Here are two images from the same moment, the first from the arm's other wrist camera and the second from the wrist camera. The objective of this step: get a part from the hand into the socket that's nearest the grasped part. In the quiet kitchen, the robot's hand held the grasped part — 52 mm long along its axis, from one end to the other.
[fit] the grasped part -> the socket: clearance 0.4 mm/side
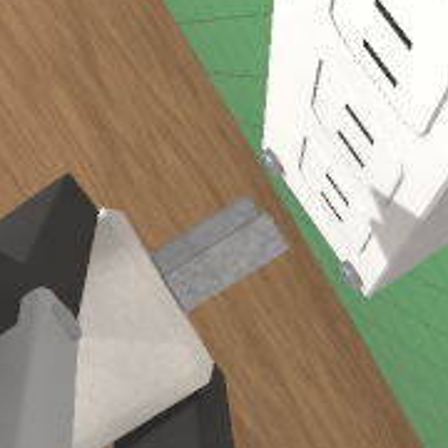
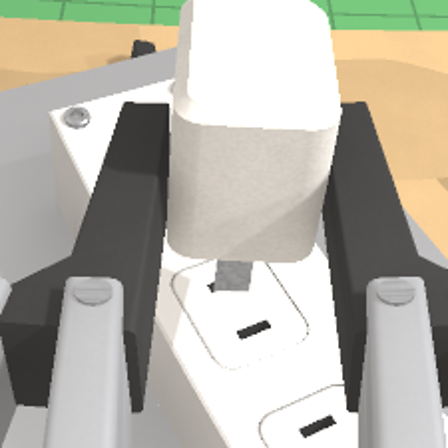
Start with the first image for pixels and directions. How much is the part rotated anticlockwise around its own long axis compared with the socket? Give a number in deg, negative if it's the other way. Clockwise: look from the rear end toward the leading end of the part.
-28
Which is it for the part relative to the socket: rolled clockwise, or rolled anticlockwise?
Clockwise
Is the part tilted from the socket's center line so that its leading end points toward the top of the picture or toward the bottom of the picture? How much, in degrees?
1° down
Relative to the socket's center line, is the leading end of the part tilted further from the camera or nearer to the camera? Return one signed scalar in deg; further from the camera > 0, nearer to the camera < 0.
-4
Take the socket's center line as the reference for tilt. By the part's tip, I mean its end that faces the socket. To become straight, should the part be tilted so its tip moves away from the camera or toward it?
It should be tilted so its tip moves away from the camera.
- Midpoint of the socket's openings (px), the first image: x=355, y=137
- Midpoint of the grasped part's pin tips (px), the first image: x=268, y=219
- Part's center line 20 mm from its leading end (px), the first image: x=154, y=290
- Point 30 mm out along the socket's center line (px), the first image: x=190, y=243
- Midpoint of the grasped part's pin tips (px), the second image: x=231, y=262
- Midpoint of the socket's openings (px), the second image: x=238, y=306
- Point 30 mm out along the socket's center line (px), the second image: x=252, y=218
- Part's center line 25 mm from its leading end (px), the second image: x=242, y=171
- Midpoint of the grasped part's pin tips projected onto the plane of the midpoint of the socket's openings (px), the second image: x=224, y=312
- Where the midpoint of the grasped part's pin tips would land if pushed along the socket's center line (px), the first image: x=368, y=154
